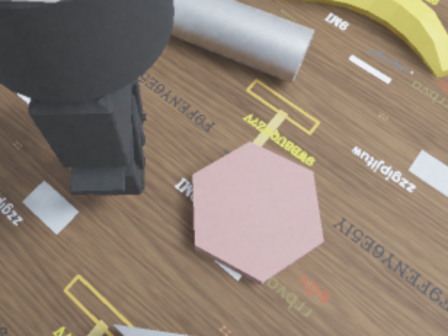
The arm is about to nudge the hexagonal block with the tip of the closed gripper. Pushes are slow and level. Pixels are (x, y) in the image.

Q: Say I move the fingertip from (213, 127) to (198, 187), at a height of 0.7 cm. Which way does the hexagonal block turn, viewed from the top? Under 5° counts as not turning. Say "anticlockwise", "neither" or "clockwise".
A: anticlockwise

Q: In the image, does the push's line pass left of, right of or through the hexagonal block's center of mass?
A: Left of it

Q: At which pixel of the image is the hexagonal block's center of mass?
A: (254, 210)

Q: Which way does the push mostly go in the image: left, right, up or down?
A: down
